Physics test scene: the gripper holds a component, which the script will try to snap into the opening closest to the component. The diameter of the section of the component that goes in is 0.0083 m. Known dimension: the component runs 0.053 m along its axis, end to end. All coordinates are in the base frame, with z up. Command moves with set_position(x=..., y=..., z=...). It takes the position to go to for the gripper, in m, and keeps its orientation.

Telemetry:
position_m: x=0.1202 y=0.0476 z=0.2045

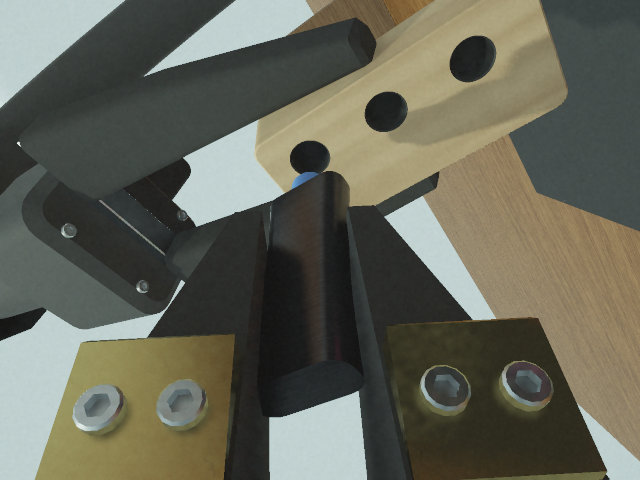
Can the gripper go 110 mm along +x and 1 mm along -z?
set_position(x=0.2302, y=0.0476, z=0.2035)
